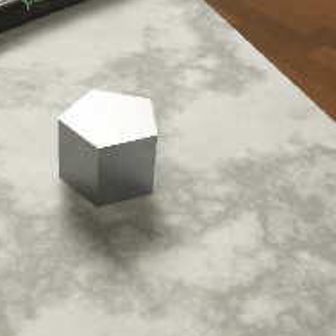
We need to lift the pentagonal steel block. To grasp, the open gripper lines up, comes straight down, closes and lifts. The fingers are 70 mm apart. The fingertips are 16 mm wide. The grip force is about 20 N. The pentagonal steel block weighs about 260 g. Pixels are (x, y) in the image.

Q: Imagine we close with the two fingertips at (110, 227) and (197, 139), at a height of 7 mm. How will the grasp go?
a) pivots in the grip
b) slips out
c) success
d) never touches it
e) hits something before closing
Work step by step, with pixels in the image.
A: Way in: clear.
The fingers overlap it by 23 mm from their tips.
They meet a corner or a slope.
That's too steep for friction to hold.
Answer: b
